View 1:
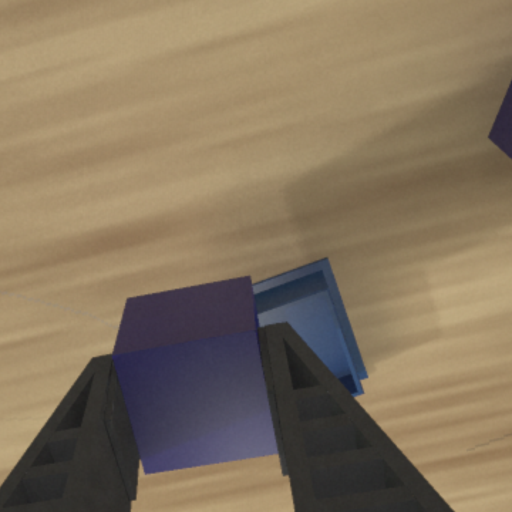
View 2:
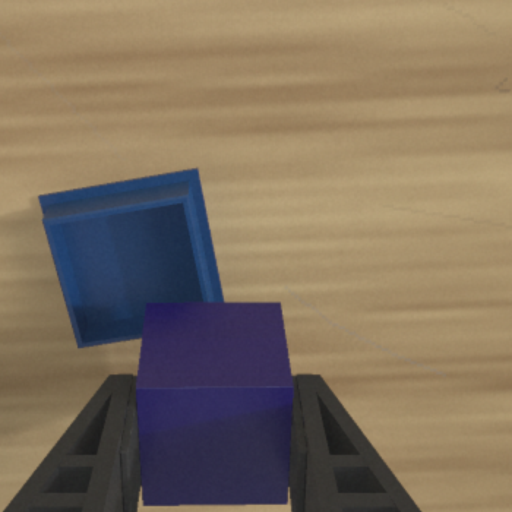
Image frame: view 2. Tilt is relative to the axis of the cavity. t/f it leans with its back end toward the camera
false
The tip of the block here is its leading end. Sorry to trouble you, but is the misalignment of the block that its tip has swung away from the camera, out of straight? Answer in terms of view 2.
No
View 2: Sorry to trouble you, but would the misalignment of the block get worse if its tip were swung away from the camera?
No
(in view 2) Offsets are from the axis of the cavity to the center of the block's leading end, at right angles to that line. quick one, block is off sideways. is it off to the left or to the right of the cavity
to the right
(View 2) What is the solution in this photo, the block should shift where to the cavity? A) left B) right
A
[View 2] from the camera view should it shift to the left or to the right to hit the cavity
to the left
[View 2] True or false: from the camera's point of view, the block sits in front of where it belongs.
False
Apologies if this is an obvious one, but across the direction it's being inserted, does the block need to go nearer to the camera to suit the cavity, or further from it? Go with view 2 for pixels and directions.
nearer
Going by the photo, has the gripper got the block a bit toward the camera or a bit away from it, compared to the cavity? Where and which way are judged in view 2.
A bit away from the camera, 12 mm.
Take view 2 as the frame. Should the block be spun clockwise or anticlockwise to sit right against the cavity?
anticlockwise
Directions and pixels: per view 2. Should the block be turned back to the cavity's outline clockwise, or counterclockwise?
counterclockwise
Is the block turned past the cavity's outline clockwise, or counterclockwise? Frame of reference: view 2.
clockwise
